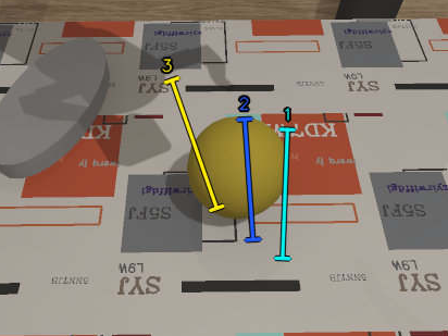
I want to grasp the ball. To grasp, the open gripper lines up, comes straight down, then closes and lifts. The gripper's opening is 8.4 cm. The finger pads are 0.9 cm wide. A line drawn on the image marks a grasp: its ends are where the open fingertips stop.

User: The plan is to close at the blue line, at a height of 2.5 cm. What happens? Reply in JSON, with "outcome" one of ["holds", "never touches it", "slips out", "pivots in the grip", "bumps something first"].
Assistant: {"outcome": "holds"}
